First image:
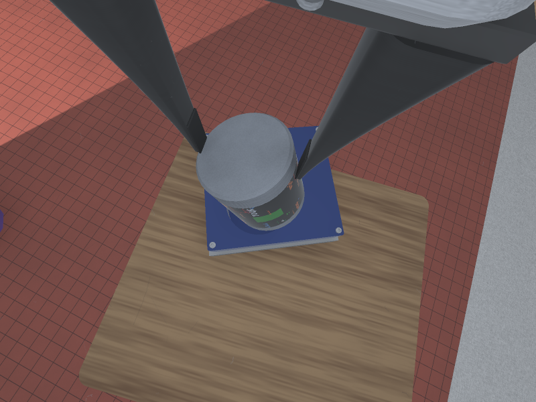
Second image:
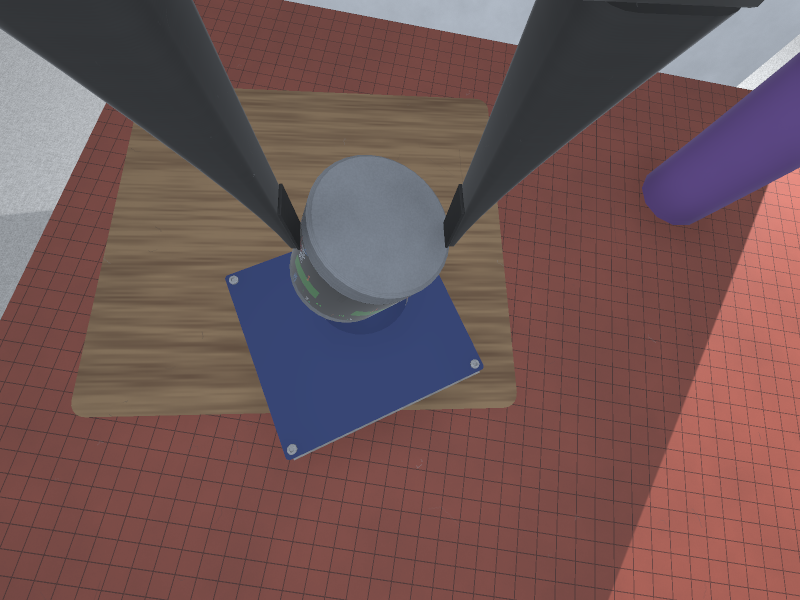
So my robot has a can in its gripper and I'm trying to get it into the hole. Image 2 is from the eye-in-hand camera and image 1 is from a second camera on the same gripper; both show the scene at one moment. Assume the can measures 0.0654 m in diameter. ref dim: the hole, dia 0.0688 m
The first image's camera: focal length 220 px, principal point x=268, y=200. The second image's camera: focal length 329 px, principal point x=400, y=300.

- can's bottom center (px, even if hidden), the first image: x=269, y=196
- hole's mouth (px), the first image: x=258, y=202
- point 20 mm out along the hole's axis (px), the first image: x=259, y=197
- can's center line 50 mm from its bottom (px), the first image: x=252, y=169
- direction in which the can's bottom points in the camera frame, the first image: [0.24, 0.37, 0.90]
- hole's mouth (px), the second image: x=361, y=287
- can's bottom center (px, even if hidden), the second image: x=344, y=271
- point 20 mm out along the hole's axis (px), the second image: x=360, y=278
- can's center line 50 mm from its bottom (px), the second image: x=369, y=241
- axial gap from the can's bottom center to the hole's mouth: 32.9 mm
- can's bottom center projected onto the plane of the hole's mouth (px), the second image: x=348, y=286
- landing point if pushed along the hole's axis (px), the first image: x=266, y=205
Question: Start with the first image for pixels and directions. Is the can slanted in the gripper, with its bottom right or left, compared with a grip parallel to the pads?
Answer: right
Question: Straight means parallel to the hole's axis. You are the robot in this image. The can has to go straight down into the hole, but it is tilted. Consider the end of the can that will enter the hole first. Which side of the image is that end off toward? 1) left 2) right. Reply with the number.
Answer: 2
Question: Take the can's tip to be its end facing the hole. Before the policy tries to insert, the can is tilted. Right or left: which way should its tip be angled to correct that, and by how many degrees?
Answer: Left, 18 degrees
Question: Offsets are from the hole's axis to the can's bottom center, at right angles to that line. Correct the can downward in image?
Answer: No
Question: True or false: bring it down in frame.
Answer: False
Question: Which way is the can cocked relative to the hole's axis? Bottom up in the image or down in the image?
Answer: down
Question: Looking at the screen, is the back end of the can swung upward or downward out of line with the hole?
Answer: upward
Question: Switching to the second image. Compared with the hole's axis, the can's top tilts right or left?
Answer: right
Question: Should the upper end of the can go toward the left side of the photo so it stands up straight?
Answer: Yes
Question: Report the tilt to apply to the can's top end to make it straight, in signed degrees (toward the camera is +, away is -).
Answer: -6°
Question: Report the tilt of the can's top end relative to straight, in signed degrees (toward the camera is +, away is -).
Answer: +6°
